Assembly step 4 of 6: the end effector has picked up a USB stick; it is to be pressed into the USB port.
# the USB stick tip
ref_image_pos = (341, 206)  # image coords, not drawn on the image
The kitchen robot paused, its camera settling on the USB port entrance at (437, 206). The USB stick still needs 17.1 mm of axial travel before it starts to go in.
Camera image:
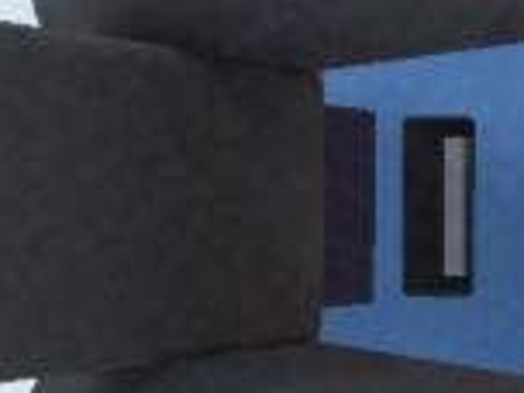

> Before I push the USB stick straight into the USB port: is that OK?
Yes. It's lined up and straight, so guide it straight in.
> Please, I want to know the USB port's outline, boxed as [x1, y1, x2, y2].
[400, 114, 475, 299]
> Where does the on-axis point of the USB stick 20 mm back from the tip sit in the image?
(200, 204)
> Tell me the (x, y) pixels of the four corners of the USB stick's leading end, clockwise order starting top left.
(308, 110), (377, 109), (375, 304), (306, 301)
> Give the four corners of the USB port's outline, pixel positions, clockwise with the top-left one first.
(402, 115), (475, 114), (474, 299), (400, 296)
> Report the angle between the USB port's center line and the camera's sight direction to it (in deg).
18.9
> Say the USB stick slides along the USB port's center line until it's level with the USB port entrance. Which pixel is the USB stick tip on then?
(434, 207)
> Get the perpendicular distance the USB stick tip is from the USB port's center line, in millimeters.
0
